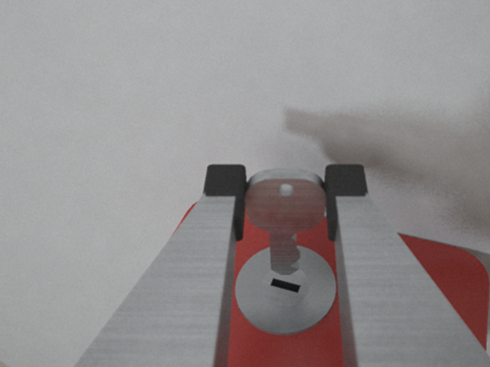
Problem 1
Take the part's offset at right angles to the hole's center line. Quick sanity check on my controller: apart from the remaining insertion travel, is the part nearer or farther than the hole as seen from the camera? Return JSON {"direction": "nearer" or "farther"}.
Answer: {"direction": "farther"}

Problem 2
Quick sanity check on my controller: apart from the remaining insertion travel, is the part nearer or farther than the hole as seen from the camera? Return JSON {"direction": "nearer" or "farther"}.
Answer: {"direction": "farther"}

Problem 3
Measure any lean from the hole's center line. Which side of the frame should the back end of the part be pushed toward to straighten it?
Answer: Left

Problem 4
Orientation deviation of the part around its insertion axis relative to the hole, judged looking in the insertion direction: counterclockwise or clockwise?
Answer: counterclockwise
